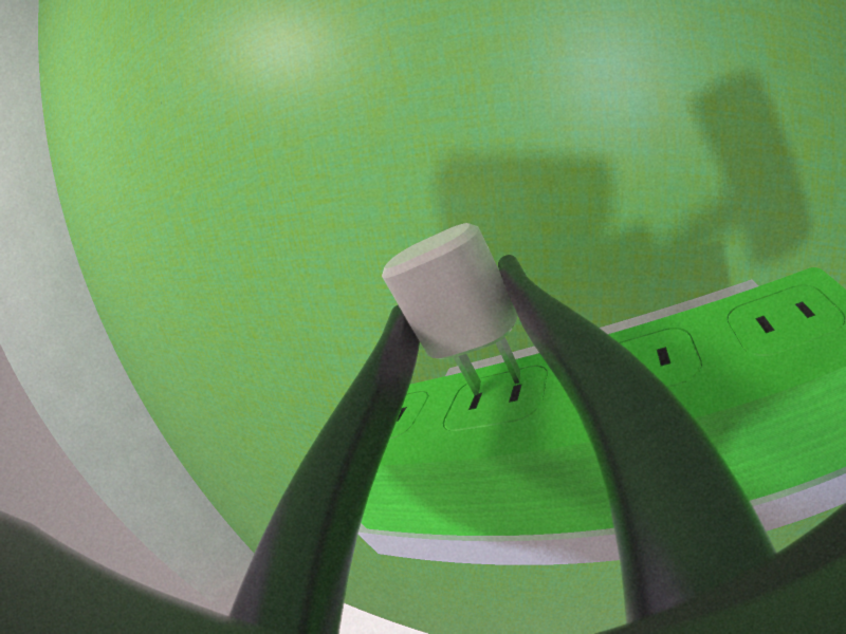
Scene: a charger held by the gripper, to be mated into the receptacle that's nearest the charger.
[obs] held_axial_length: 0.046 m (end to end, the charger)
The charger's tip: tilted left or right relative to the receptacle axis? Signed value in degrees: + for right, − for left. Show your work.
Tip at (497, 383)
30 mm back along its center line: (453, 297)
If it were straight, that would be at (453, 295)
The difference has a component of 0.1 px left
At about 3.79 px/mm, that's 0.1 / 3.79 = 0.0 mm
Its rear end leans asin(0.0 / 30) = 0° that way
Final answer: 0

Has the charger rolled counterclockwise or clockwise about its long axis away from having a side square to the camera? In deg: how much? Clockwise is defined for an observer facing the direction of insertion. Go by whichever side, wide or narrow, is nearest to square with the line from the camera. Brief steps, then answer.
Across its tip, its midline runs from (476, 389) to (520, 377)
Square to the camera, that would run from (476, 394) to (519, 372)
So it's rolled about 19° clockwise
Final answer: 19° clockwise

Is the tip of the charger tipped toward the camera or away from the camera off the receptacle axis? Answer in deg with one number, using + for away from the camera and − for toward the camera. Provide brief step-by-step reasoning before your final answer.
If it were straight, the charger would be seen about 60° from end-on
It's seen about 56° from end-on
Its rear end leans 60 - 56 = 4° toward the camera, so its tip points away from the camera
Final answer: +4

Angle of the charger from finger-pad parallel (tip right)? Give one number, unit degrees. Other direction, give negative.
0

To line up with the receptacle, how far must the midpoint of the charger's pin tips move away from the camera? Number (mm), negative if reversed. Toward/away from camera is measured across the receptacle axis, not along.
-4.8

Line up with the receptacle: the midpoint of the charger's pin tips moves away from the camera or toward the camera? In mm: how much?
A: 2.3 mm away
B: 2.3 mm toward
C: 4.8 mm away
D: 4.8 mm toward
D

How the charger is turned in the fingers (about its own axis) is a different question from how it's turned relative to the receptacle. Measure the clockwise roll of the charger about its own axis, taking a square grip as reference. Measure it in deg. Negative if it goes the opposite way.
+9

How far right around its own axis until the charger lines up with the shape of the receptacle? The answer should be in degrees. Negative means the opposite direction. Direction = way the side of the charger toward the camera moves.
-8

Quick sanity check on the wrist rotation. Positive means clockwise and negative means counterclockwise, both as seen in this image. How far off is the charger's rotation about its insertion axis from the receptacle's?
-8°

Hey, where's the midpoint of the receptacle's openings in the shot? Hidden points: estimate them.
(495, 397)

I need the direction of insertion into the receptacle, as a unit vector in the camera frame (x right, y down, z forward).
[0.47, 0.84, 0.28]

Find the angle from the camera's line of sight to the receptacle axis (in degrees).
58

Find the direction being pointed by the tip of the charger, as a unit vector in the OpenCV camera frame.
[0.46, 0.82, 0.33]

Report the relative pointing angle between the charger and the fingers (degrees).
90

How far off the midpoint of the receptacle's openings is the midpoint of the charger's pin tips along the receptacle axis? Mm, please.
0.8 mm

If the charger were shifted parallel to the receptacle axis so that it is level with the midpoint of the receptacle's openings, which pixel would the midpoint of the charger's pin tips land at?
(498, 385)

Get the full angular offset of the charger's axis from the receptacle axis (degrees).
3
